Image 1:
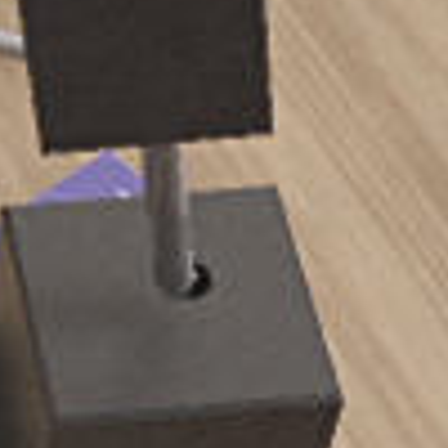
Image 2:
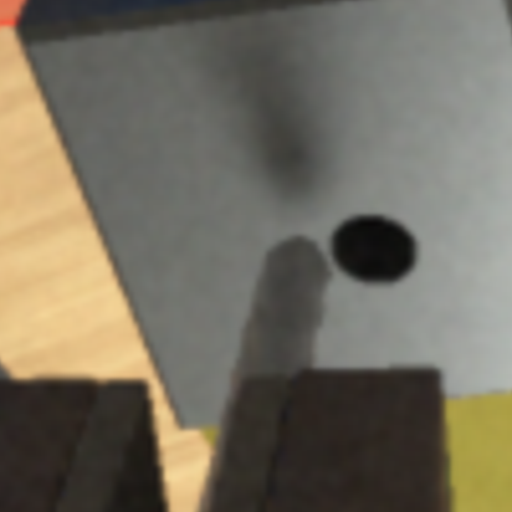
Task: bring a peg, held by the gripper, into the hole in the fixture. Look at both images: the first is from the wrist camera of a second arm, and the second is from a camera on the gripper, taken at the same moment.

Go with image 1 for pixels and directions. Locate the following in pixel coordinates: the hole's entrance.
(187, 279)
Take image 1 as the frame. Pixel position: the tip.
(175, 291)
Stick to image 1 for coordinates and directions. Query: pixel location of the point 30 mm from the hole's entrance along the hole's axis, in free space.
(225, 110)
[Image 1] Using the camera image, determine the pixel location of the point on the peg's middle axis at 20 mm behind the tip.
(163, 174)
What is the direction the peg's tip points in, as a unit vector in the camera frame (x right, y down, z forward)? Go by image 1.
[0.16, 0.71, 0.68]
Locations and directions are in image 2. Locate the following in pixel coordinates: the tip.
(300, 253)
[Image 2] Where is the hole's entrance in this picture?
(374, 250)
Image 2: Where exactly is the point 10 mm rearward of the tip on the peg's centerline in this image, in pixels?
(283, 325)
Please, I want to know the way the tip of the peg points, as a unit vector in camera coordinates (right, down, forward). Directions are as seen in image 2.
[-0.02, -0.54, 0.84]
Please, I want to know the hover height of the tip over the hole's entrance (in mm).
3 mm
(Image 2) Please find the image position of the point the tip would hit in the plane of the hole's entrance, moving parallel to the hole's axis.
(306, 225)
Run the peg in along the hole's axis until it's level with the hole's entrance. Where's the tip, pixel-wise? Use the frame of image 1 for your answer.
(172, 307)
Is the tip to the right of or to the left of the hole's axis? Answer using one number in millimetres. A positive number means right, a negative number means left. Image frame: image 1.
-1
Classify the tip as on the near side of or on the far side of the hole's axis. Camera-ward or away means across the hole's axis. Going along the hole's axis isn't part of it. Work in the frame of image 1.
Near side
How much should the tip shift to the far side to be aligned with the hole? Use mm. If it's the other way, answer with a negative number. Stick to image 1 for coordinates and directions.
5
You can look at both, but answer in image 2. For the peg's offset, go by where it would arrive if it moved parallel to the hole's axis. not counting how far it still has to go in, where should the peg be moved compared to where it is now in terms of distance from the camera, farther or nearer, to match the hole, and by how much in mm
farther, 1 mm
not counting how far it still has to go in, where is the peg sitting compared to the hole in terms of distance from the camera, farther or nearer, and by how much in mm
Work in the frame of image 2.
nearer, 1 mm
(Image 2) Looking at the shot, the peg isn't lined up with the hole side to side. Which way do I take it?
Right
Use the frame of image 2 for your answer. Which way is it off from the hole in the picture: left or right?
Left
